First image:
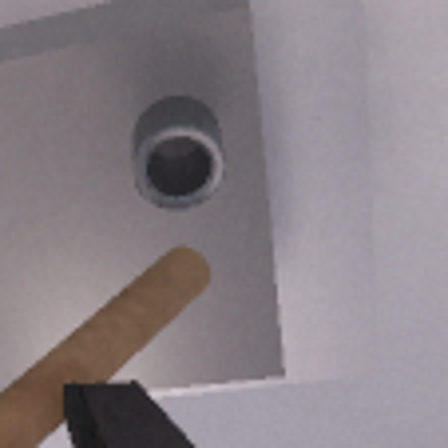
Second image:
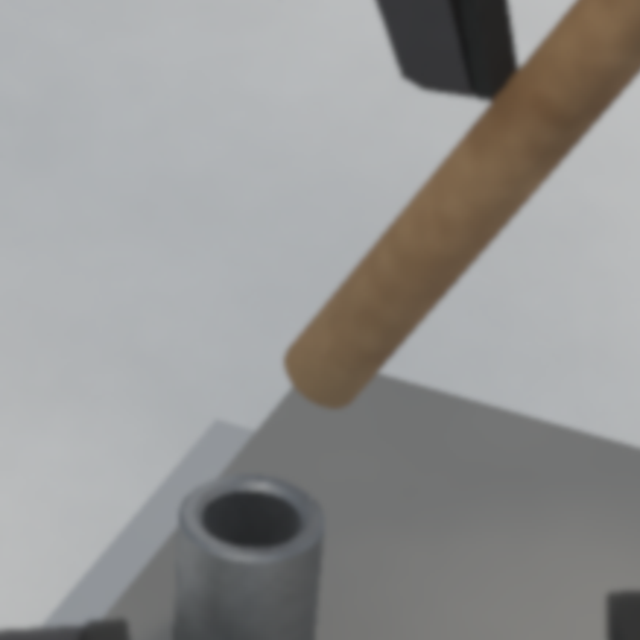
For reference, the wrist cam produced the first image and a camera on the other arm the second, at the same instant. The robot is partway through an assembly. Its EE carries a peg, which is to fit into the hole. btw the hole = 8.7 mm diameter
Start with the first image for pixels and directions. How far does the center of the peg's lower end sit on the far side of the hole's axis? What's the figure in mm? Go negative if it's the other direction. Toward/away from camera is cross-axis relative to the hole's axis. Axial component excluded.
11.9
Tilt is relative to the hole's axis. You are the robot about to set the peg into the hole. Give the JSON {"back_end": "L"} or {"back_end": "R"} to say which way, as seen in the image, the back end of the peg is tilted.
{"back_end": "L"}
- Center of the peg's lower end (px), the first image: [186, 270]
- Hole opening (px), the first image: [179, 169]
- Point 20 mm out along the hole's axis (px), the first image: [185, 229]
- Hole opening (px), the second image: [251, 514]
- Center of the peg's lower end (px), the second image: [320, 374]
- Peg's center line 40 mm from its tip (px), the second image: [572, 78]
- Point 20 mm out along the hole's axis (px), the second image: [264, 317]
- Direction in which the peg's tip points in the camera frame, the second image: [-0.43, 0.55, 0.71]
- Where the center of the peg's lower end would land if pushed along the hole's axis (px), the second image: [314, 447]
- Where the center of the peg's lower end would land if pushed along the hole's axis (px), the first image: [183, 246]
